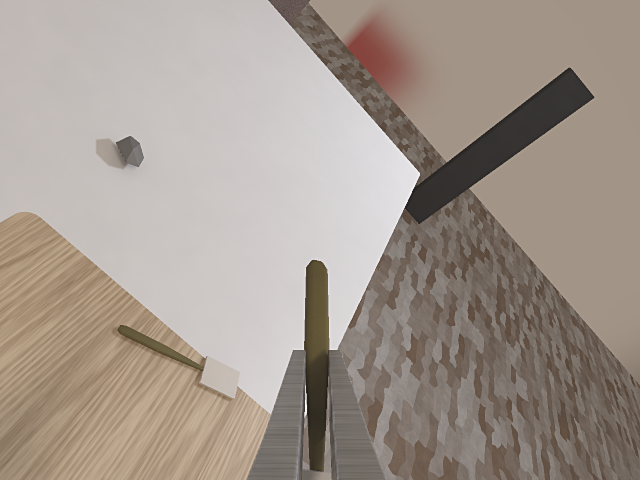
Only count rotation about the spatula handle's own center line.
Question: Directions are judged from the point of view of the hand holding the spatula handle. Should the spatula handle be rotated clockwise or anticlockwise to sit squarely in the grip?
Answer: Anticlockwise
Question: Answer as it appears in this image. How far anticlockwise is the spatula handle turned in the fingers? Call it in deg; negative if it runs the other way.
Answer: -18
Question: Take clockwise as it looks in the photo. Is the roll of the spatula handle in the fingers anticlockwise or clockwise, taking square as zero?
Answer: Clockwise
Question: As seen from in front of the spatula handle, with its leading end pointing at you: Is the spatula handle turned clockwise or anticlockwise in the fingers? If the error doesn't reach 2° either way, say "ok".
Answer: Anticlockwise
